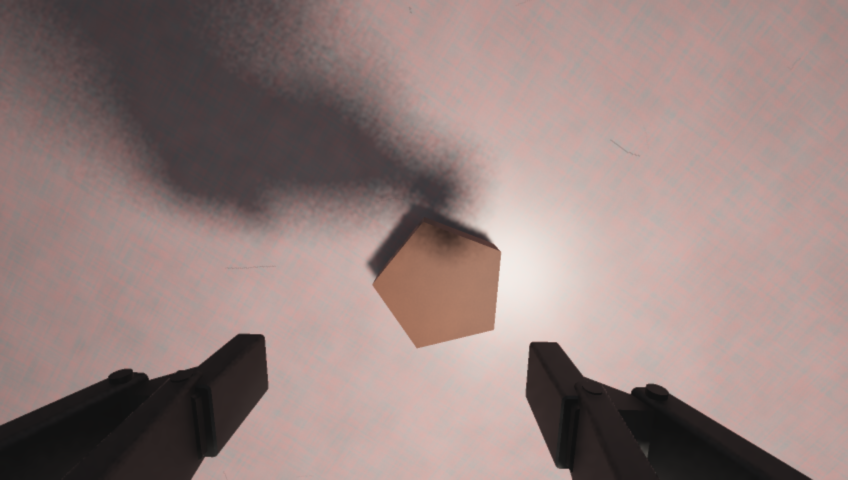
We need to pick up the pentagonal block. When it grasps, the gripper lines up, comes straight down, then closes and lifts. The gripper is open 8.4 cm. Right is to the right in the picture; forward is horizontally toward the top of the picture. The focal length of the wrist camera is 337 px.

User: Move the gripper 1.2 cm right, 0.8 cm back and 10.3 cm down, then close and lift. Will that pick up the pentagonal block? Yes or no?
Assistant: Yes

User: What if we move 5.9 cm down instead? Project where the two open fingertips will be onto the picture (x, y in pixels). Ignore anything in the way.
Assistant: (324, 298) and (493, 302)

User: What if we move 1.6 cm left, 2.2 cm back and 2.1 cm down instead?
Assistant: (256, 385) and (467, 391)

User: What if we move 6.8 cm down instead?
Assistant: (329, 293) and (490, 297)

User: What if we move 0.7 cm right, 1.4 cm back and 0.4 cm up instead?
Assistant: (285, 410) and (549, 418)

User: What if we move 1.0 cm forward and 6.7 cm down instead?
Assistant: (327, 274) and (491, 278)

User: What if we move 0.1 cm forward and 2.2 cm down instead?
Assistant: (294, 328) and (511, 334)

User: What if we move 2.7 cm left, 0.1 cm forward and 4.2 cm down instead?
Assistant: (251, 309) and (438, 314)
